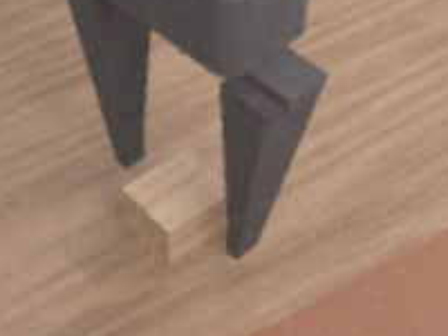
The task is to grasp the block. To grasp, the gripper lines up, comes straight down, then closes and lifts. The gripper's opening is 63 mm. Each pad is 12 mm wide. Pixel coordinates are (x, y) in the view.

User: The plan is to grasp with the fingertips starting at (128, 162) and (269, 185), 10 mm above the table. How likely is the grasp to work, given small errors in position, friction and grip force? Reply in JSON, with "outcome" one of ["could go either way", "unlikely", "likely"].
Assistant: {"outcome": "unlikely"}
